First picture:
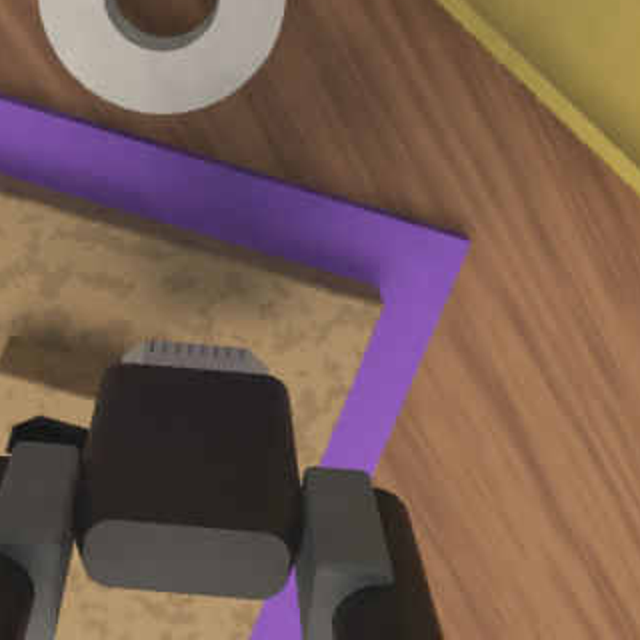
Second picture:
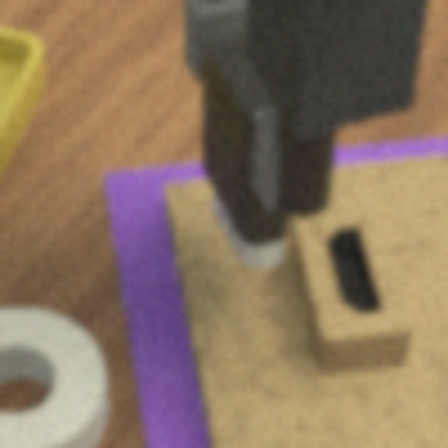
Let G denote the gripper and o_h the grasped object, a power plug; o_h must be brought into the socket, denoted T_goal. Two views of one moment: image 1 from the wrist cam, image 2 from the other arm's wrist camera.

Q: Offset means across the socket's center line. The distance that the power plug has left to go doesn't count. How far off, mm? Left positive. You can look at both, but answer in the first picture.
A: -15.3 mm
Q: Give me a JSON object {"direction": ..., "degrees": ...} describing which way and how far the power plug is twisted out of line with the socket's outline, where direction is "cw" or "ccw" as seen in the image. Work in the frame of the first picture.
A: {"direction": "ccw", "degrees": 13}
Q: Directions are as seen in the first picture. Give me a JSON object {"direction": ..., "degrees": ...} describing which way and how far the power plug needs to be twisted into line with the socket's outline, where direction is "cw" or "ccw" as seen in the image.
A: {"direction": "cw", "degrees": 13}
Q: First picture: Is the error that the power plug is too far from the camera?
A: No
